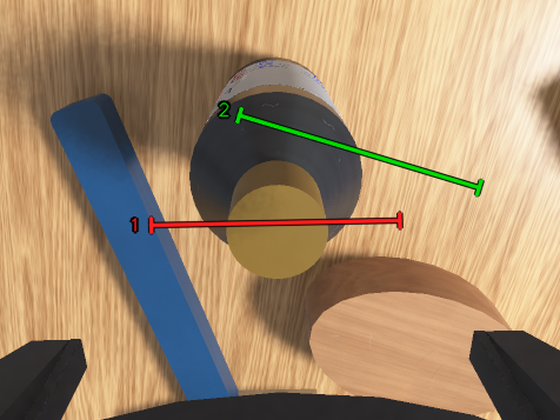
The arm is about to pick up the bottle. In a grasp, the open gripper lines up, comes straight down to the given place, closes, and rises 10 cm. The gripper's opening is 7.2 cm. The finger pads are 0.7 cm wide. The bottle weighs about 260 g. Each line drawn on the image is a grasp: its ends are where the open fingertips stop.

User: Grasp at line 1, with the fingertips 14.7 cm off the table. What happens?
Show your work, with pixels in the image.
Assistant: Open fingertips: [151, 225] and [399, 220]
Way in: clear.
The fingers overlap it by 0.9 cm from their tips.
Width at the pads: 2.7 cm
Once gripped, the pads press on it head-on.
Weight: about 260 g
Center of mass: [275, 148], 0.0 cm horizontally from the middle of where it's gripped
The pads can hold that.
Answer: It's held firmly, and lifts cleanly.
